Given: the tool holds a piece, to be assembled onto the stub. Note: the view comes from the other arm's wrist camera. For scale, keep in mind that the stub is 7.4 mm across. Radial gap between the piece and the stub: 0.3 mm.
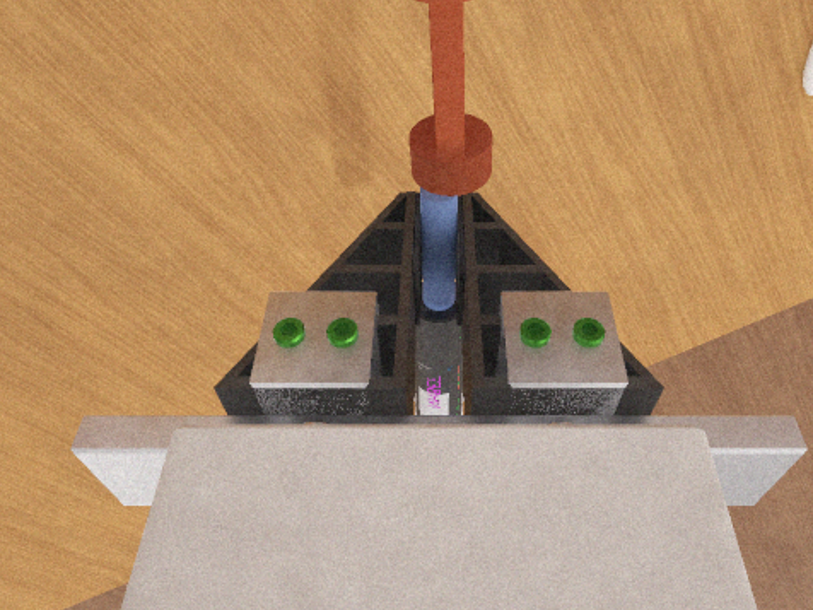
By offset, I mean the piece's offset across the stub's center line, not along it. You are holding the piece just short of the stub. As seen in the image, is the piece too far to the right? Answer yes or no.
Yes
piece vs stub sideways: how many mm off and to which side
2.4 mm, right
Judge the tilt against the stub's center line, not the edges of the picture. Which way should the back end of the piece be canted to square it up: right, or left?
It should be canted right.
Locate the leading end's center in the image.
[451, 170]
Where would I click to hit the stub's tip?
[438, 190]
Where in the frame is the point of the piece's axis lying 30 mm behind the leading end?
[446, 22]
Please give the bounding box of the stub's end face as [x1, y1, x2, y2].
[420, 178, 457, 202]
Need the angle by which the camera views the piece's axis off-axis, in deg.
51 deg
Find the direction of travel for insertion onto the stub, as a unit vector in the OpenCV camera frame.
[0.00, 0.73, 0.68]
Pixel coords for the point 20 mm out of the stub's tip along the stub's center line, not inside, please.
[438, 102]
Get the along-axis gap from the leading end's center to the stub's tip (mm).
4.8 mm
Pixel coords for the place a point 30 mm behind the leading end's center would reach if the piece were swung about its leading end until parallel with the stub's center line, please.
[454, 21]
